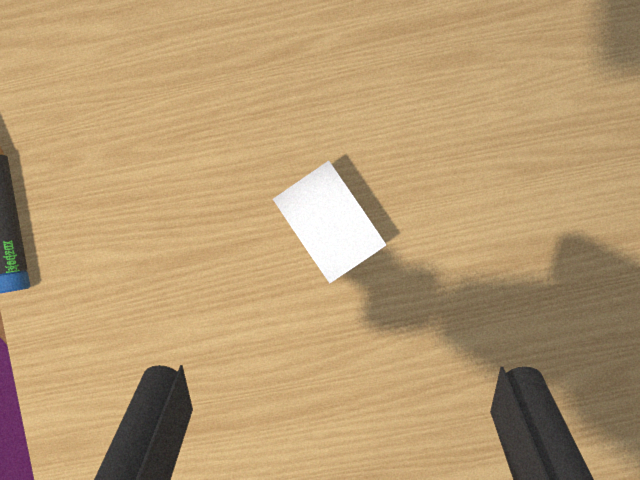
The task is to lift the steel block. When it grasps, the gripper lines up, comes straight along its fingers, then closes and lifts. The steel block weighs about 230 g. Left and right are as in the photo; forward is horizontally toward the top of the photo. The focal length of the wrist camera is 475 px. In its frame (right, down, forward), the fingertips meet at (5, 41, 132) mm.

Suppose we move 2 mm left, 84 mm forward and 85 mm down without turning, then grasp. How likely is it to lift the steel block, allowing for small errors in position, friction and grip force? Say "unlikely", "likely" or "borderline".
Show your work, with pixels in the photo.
Open fingertips: (241, 146) and (428, 143)
Their height above the table: 29 mm
Way in: clear.
Between the pads: nothing. They close 12 mm to the side of it.
Answer: unlikely
